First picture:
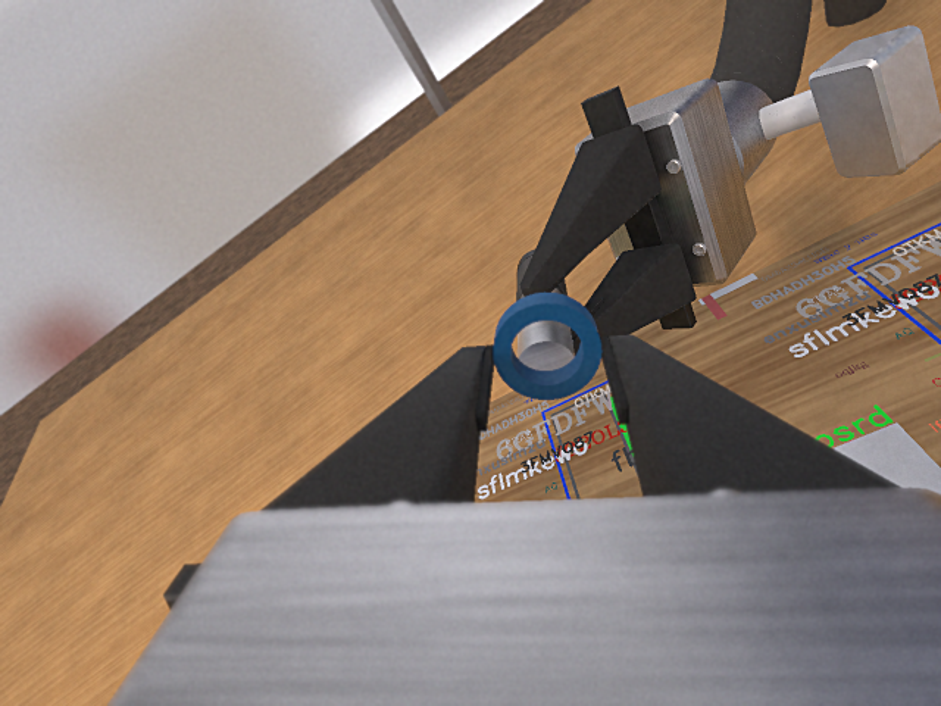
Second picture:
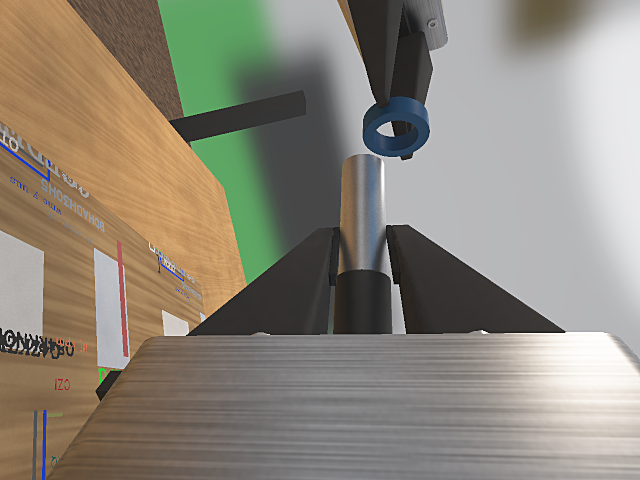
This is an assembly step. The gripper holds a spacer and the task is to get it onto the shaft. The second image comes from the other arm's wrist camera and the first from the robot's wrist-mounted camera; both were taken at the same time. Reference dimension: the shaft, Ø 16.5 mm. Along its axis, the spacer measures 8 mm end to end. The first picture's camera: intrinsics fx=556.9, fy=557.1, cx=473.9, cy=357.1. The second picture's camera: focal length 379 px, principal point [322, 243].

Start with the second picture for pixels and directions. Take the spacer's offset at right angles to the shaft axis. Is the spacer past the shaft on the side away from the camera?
No
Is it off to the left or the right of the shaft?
right
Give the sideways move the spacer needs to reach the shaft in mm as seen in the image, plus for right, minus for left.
-13 mm
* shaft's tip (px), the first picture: [546, 368]
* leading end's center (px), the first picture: [545, 340]
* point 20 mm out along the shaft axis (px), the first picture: [548, 406]
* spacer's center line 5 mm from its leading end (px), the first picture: [546, 349]
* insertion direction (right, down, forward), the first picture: [0.08, -0.45, 0.89]
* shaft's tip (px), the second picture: [363, 167]
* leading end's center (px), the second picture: [395, 136]
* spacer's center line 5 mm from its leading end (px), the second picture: [395, 126]
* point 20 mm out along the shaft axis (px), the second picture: [363, 128]
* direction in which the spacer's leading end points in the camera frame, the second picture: [-0.05, 0.90, -0.43]
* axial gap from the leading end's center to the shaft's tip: 11 mm
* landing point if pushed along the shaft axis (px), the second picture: [396, 158]
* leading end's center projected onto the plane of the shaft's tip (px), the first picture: [544, 323]
